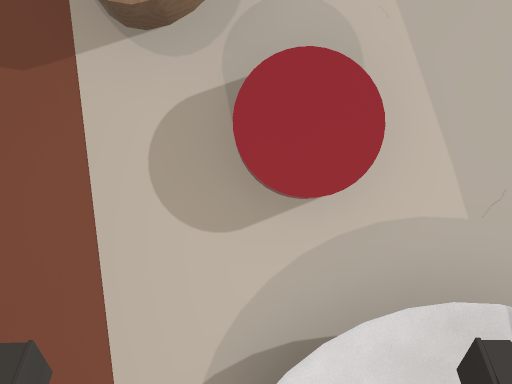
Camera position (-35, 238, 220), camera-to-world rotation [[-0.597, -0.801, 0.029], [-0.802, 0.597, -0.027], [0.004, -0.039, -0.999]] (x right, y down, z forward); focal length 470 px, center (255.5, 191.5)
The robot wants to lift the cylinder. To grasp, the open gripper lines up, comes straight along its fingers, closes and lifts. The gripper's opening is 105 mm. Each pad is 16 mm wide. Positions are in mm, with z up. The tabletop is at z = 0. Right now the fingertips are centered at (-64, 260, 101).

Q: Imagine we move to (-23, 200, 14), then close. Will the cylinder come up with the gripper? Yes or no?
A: Yes

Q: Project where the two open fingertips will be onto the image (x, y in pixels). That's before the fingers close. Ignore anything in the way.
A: (187, 136) and (425, 135)

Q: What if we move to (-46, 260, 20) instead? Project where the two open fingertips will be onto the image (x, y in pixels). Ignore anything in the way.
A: (105, 262) and (353, 261)

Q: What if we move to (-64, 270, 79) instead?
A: (48, 356) and (403, 354)

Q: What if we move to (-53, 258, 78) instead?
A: (59, 298) and (410, 297)
